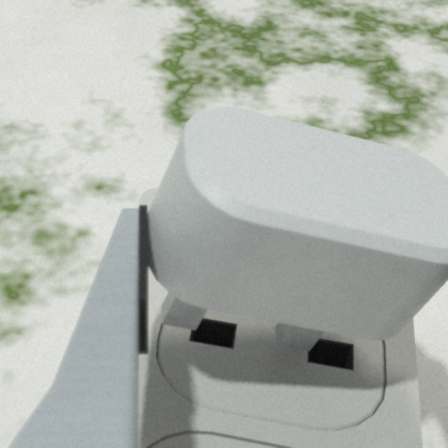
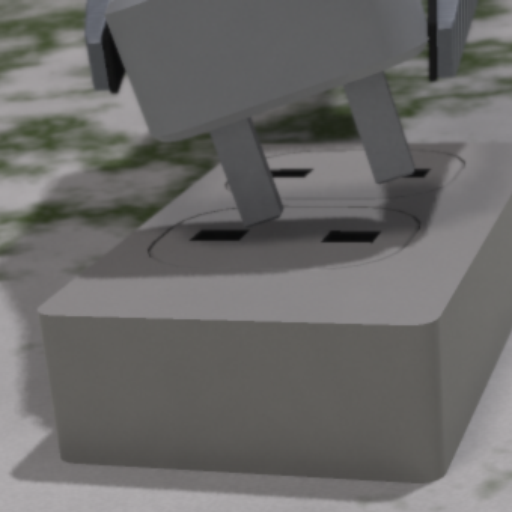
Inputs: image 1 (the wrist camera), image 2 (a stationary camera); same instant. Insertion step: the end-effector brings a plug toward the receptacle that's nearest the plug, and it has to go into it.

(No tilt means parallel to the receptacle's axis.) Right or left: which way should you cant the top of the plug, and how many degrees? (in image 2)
Right, 15 degrees
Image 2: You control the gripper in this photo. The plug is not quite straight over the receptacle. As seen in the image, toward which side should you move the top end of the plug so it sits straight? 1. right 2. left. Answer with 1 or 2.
1
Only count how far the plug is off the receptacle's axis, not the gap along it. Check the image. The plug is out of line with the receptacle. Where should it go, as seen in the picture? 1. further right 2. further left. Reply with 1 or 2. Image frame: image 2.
2
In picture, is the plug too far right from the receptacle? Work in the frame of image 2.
Yes
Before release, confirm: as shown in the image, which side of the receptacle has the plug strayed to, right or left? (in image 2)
Right
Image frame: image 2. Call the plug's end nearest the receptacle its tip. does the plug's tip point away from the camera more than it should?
no
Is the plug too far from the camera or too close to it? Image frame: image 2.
Too far from the camera, by 0.7 mm.
